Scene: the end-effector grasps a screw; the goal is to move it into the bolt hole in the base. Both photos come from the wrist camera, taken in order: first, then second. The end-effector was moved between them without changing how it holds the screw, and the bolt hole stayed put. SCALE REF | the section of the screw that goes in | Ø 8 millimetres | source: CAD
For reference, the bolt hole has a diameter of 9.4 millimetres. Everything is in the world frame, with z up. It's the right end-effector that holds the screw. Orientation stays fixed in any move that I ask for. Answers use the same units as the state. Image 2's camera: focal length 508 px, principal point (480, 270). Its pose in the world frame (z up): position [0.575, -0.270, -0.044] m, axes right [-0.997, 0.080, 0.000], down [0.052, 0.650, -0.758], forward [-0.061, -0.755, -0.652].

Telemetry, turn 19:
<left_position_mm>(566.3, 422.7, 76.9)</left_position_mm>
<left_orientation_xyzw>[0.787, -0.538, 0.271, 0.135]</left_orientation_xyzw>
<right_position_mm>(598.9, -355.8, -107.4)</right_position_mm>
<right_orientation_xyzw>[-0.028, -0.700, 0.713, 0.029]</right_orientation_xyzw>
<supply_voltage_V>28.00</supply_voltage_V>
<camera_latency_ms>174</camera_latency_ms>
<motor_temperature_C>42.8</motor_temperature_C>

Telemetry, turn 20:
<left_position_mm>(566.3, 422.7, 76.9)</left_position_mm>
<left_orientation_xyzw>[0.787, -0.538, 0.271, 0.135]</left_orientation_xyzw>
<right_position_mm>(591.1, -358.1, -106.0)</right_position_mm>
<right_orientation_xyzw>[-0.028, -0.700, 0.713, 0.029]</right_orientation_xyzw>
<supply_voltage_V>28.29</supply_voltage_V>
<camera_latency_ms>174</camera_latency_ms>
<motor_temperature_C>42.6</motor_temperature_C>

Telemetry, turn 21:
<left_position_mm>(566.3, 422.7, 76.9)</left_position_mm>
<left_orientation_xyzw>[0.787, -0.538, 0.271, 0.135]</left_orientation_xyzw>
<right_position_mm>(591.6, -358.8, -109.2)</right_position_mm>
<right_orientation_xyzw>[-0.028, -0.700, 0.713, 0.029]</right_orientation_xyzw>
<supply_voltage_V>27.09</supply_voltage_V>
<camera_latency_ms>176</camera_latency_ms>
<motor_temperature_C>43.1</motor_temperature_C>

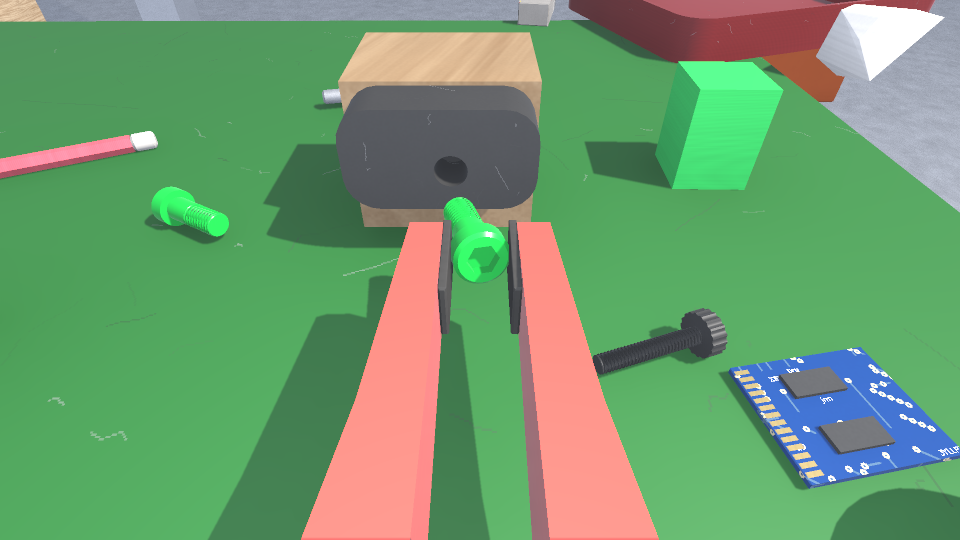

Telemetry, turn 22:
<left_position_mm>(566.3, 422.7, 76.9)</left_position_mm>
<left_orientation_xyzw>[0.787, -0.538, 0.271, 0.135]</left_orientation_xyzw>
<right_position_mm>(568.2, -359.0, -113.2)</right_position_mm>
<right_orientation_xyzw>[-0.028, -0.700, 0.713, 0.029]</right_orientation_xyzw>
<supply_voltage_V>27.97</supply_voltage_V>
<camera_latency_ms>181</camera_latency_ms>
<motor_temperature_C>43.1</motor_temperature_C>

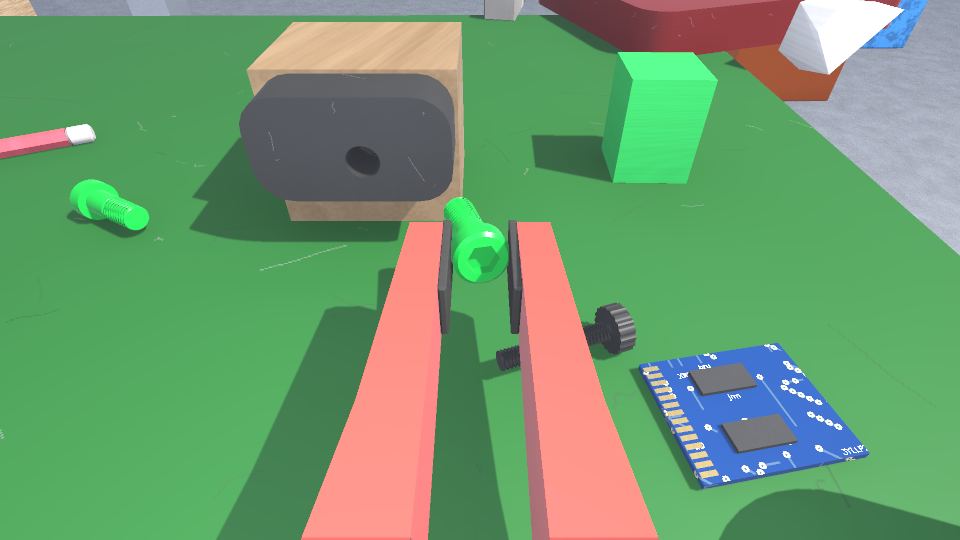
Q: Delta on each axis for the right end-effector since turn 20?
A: (-22.9, -0.9, -7.2)
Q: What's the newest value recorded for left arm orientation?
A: [0.787, -0.538, 0.271, 0.135]
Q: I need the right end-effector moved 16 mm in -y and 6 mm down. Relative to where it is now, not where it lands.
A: (0.0, -16.0, -6.0)
